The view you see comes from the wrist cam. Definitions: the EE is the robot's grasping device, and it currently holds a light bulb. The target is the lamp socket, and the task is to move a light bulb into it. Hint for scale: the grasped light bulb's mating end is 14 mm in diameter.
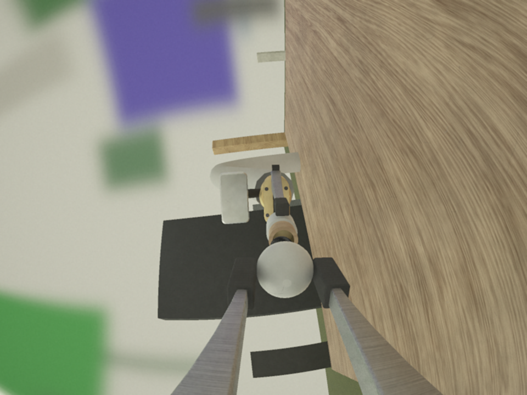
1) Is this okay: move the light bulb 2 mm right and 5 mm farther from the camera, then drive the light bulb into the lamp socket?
Yes. It's already straight, so go ahead.

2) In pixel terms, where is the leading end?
(281, 246)

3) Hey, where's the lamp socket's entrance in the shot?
(283, 240)

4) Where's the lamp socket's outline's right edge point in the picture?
(294, 238)

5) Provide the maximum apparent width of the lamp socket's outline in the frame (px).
22 px

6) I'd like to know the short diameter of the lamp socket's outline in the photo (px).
20 px

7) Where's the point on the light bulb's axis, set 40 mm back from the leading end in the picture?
(286, 279)

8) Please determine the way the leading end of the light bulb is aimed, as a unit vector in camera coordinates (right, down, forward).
[0.01, -0.16, 0.99]

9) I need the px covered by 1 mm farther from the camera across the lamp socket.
1.4

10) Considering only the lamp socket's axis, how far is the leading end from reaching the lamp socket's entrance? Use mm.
25 mm

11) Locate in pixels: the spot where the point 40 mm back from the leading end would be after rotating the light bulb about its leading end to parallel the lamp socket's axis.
(286, 279)

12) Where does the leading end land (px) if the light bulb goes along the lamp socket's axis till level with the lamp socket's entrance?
(279, 233)
